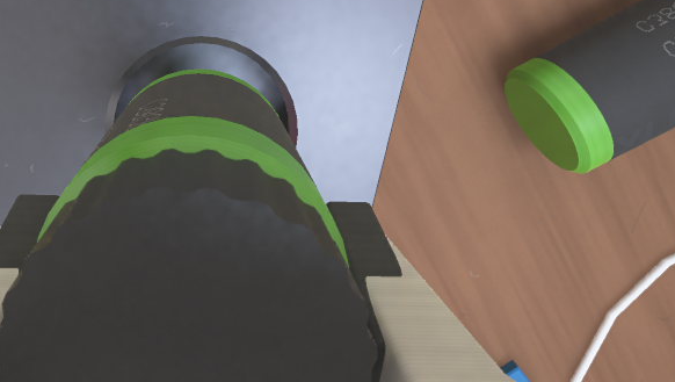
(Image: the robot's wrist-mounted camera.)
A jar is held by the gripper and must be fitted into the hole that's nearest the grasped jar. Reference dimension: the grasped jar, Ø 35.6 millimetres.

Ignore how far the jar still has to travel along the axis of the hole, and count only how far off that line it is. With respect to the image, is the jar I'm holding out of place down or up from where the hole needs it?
up
